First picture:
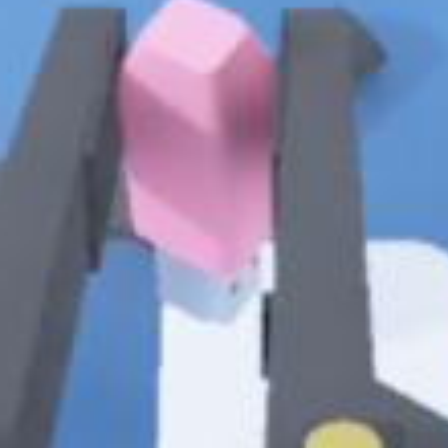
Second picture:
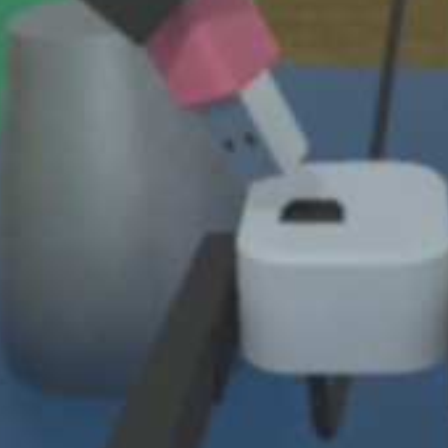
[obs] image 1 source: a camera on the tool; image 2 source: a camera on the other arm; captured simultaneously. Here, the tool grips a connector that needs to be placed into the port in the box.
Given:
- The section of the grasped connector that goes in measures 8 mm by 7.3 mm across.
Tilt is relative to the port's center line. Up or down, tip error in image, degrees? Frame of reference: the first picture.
Down 26.3°
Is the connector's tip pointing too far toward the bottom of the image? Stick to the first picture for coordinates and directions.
Yes
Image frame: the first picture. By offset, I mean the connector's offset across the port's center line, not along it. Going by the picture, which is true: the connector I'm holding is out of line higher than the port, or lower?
higher
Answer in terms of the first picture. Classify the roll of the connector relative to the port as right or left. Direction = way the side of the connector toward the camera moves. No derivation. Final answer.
Left
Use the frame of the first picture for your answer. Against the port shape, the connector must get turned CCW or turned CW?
CCW
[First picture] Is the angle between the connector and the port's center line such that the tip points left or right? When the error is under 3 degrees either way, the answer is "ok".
ok
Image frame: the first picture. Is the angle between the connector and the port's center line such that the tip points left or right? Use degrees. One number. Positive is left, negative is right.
+1.4
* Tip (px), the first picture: (215, 288)
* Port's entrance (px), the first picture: (298, 335)
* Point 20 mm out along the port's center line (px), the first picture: (287, 319)
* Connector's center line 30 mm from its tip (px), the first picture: (199, 100)
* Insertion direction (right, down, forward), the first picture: [0.02, 0.33, 0.94]
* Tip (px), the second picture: (277, 166)
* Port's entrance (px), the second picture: (313, 210)
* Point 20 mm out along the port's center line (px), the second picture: (310, 65)
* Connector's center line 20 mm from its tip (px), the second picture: (199, 25)
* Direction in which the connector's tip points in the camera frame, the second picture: [0.44, 0.86, 0.26]
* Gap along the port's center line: 9.3 mm
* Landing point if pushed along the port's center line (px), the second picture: (279, 235)
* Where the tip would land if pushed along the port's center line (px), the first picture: (224, 296)
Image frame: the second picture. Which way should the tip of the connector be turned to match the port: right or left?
Left
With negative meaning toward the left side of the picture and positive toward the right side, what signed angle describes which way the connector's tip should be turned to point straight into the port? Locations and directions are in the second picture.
-26.1°
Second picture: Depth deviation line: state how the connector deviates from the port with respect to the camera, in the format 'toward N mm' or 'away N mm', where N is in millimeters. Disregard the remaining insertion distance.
toward 7.3 mm
